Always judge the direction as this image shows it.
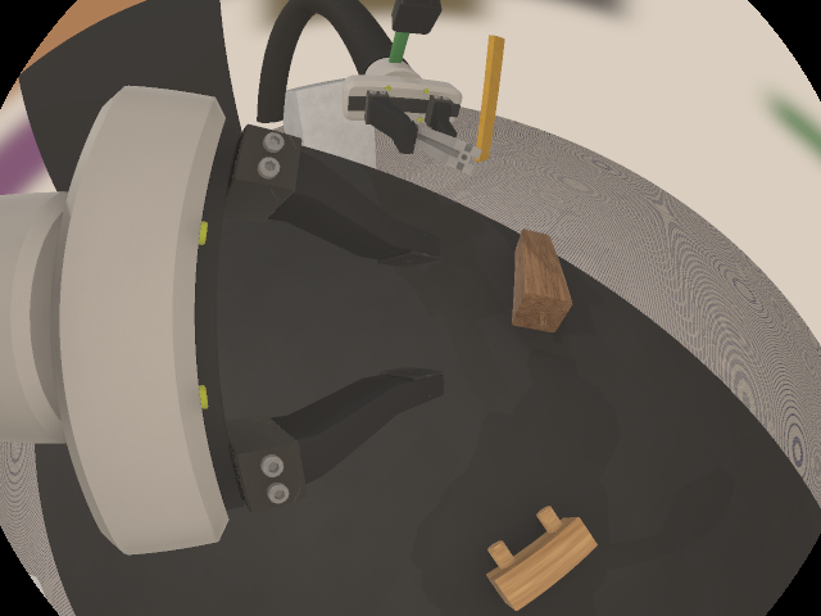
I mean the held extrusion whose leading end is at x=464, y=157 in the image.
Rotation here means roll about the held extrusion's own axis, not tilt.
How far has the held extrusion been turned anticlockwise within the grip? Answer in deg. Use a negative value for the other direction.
-16.6
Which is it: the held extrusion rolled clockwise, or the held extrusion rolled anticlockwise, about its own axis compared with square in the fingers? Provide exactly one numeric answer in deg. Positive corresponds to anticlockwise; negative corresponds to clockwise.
-16.6
